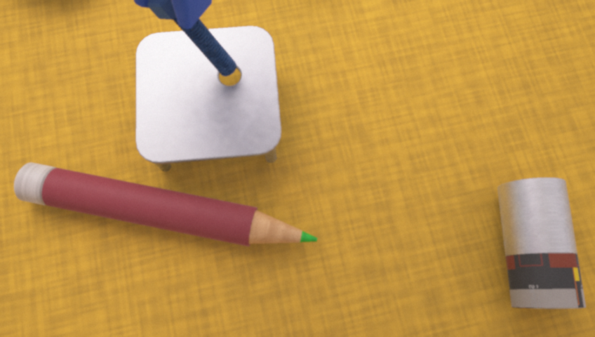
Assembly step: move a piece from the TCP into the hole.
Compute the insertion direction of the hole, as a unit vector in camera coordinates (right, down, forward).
[-0.01, 0.26, 0.97]

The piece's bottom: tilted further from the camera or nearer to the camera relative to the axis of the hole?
Nearer

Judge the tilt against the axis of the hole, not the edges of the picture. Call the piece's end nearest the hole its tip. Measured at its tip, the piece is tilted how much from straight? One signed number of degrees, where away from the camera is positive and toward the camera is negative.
-22.3°

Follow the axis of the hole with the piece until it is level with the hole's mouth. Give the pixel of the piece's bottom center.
(230, 74)

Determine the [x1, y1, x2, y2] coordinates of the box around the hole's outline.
[218, 64, 240, 84]

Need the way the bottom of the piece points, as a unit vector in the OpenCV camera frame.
[0.42, 0.46, 0.78]

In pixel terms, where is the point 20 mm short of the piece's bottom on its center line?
(200, 35)

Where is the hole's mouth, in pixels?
(229, 74)

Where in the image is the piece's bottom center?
(229, 69)

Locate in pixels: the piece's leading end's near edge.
(229, 75)

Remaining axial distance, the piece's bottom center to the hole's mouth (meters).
0.0045 m
